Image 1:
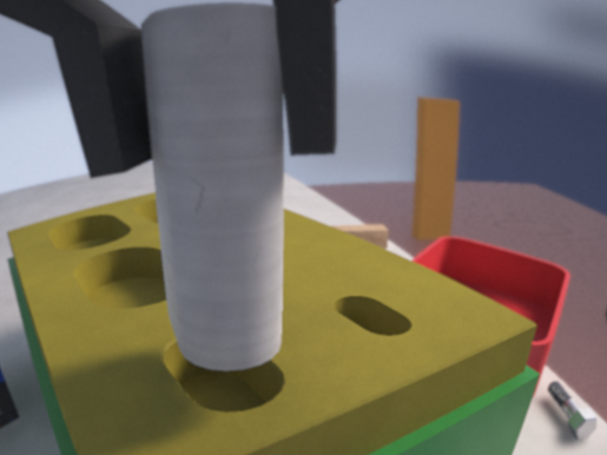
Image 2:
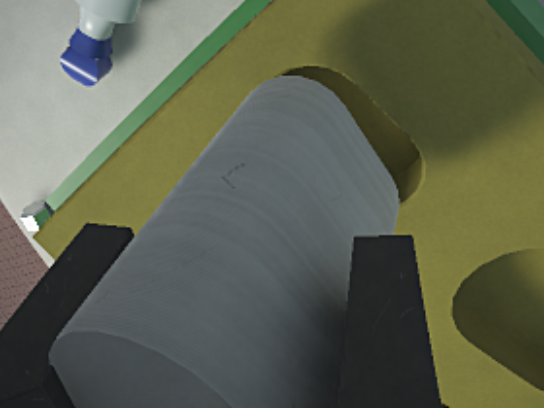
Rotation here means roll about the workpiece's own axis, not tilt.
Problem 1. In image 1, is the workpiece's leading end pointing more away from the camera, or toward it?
away

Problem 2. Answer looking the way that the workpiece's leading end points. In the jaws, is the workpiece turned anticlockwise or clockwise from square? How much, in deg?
anticlockwise, 27 deg
